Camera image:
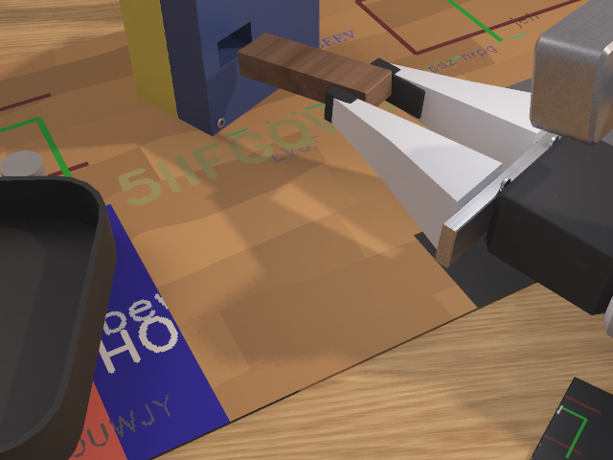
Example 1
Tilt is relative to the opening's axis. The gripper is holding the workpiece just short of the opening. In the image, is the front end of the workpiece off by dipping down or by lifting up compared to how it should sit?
down
